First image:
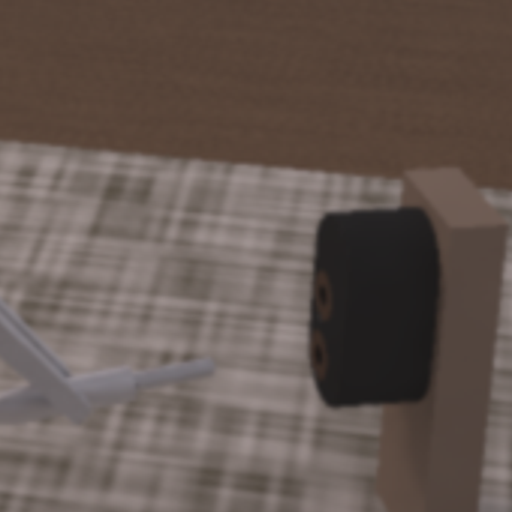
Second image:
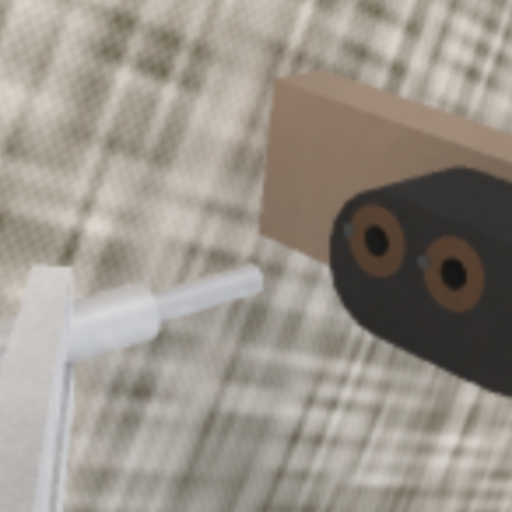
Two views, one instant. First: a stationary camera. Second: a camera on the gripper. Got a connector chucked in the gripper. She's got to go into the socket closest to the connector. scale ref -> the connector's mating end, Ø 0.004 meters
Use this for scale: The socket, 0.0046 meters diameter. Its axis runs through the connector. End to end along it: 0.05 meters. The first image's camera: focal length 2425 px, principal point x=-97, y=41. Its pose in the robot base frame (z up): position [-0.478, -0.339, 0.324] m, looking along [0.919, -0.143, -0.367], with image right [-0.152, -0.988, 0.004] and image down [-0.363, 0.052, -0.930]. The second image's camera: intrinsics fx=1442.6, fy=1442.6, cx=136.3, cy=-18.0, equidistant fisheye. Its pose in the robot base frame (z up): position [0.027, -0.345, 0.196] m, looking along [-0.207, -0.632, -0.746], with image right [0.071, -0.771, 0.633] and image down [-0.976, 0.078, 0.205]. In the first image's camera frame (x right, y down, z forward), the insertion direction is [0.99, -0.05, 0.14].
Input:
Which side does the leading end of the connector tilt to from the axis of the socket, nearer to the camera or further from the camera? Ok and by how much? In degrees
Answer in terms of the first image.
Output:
1° further

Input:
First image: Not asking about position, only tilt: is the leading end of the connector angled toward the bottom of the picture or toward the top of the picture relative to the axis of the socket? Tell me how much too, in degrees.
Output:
7° up
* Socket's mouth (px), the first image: x=318, y=354
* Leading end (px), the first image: x=213, y=366
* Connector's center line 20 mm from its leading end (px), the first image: x=121, y=384
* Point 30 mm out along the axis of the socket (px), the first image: x=179, y=365
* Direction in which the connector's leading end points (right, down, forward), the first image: [0.97, -0.17, 0.17]
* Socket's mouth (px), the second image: x=376, y=241
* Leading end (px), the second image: x=257, y=277
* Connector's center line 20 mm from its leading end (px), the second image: x=129, y=315
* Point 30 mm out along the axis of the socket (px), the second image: x=220, y=287
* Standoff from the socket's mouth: 22.9 mm
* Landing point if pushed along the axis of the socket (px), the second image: x=372, y=242
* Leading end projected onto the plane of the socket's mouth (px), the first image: x=319, y=358
